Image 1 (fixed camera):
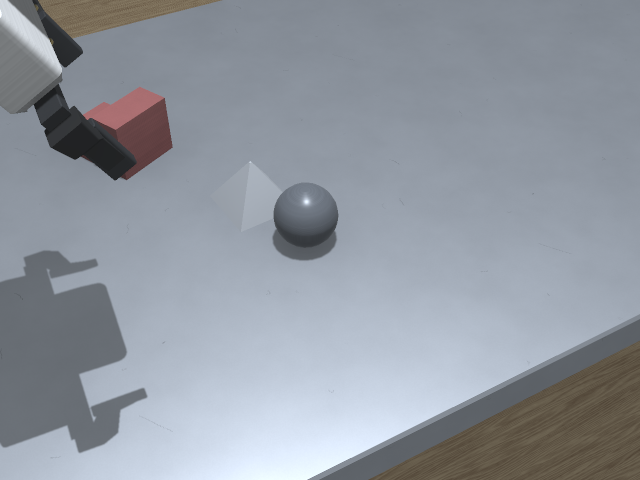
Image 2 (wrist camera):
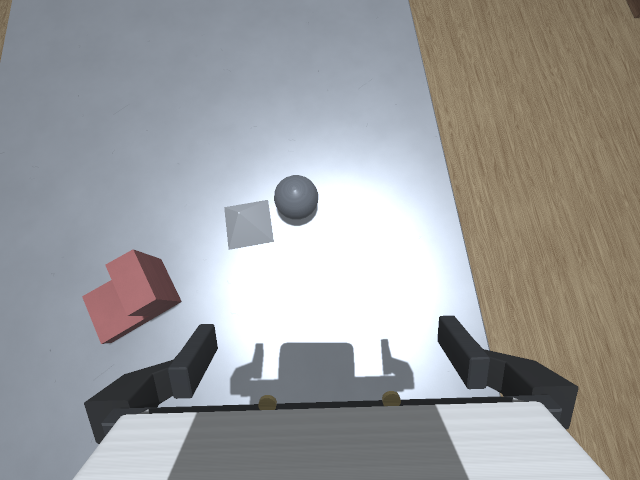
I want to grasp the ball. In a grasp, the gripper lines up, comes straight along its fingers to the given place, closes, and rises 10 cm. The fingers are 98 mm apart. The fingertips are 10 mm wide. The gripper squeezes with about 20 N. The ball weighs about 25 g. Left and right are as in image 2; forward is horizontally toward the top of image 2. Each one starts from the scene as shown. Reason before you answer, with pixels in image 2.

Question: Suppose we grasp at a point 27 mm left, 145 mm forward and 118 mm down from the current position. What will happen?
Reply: Open fingertips: (245, 167) and (348, 163)
Their height above the table: 39 mm
Way in: clear.
Between the pads: nothing. They close 4 mm to the side of it.
Answer: The fingers miss it, and close on air.

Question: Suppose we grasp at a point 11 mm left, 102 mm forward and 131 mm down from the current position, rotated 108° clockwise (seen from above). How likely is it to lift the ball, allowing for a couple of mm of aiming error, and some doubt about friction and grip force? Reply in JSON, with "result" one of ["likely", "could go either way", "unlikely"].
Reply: Open fingertips: (298, 262) and (328, 168)
Their height above the table: 26 mm
Way in: clear.
The fingers overlap it by 22 mm from their tips.
They meet a corner or a slope.
That's too steep for friction to hold.
Answer: {"result": "unlikely"}

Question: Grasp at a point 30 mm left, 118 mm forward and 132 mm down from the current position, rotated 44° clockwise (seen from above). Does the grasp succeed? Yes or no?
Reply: Open fingertips: (258, 167) and (332, 230)
Their height above the table: 25 mm
Way in: clear.
The fingers overlap it by 17 mm from their tips.
Width at the pads: 41 mm
Once gripped, the pads press on it about 15° from head-on.
Weight: about 25 g
Center of mass: (296, 197)
The pads can hold that.
Answer: Yes
